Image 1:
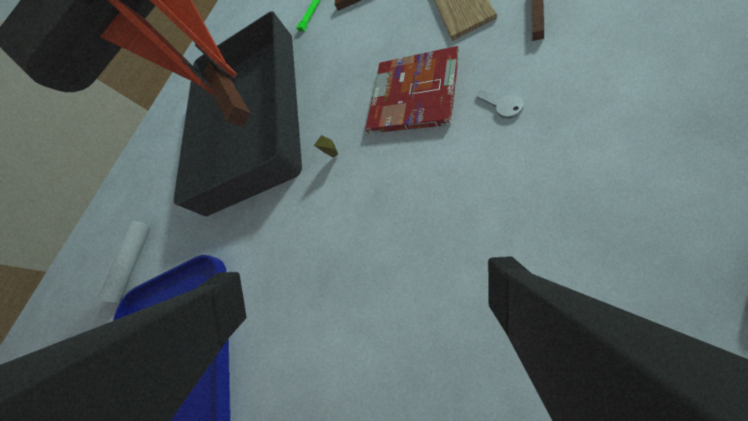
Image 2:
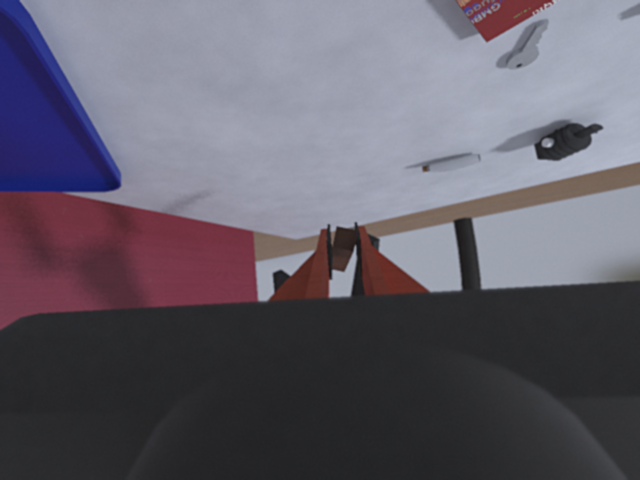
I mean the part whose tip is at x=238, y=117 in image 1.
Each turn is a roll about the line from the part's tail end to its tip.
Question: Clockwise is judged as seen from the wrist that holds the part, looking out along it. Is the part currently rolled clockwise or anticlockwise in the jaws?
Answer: Clockwise
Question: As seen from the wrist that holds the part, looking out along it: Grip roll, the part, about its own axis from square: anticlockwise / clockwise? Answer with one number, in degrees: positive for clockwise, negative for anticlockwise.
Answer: 15
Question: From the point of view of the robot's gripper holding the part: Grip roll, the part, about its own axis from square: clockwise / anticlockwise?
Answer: Clockwise
